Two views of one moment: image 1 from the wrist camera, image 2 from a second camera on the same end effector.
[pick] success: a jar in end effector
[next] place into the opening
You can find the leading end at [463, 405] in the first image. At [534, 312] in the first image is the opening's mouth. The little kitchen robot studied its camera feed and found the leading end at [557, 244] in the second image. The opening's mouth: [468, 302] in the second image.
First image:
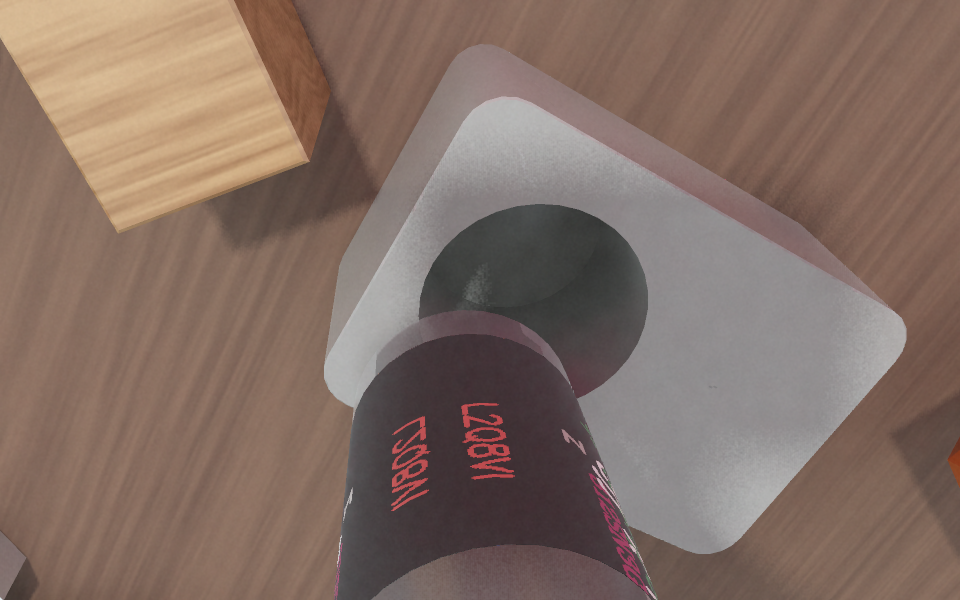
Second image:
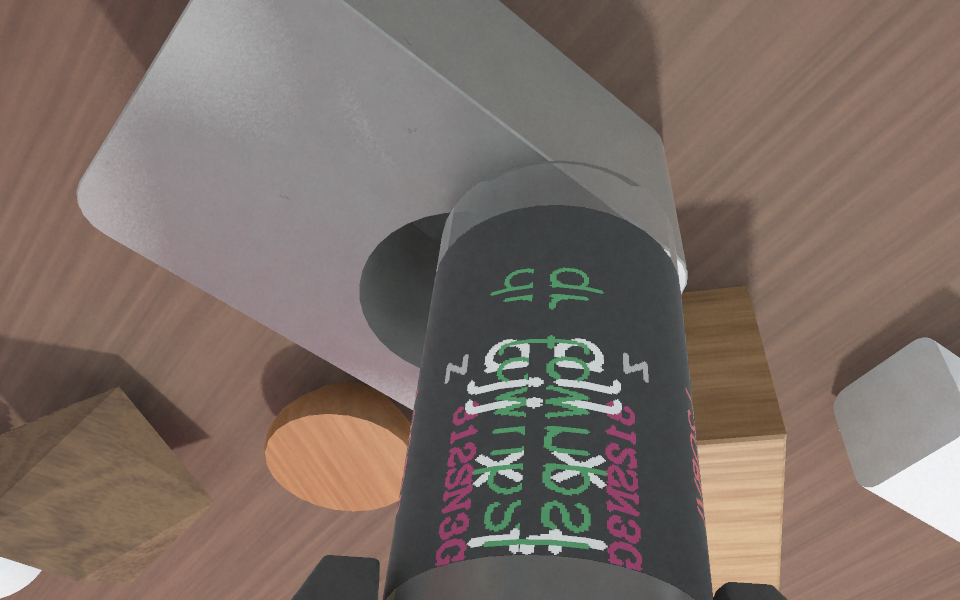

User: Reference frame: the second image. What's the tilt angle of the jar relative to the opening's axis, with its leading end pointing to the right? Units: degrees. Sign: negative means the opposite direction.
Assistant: +1.2

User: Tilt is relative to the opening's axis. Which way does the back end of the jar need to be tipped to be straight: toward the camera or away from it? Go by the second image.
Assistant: The back end needs to be tipped toward the camera.

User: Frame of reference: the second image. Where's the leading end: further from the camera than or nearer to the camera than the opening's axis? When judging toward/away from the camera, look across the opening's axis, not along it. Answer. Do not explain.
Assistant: nearer
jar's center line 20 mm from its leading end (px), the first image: [472, 470]
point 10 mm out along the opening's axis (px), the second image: [464, 343]
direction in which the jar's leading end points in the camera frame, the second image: [0.08, -0.72, 0.69]
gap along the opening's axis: 2 mm
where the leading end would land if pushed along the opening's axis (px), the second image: [557, 238]
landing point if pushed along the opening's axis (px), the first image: [462, 399]

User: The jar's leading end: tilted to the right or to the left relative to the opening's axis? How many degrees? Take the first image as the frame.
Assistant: 1.4 degrees left

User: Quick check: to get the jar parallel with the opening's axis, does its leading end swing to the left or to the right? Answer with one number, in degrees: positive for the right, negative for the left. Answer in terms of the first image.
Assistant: +1.4

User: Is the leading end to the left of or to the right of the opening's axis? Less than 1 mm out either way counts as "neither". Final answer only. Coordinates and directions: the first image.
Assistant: left

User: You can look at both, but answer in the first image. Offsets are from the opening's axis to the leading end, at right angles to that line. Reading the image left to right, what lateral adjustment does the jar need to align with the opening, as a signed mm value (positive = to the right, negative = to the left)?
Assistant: +14 mm

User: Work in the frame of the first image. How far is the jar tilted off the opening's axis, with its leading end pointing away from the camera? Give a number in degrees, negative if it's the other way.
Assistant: +5.6

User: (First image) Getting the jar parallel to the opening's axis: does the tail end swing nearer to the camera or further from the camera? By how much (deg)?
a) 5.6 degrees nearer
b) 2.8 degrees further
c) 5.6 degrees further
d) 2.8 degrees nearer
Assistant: c

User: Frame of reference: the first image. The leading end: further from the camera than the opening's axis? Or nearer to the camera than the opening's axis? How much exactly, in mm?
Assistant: 14 mm further

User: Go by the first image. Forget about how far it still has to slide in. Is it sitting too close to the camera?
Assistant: No
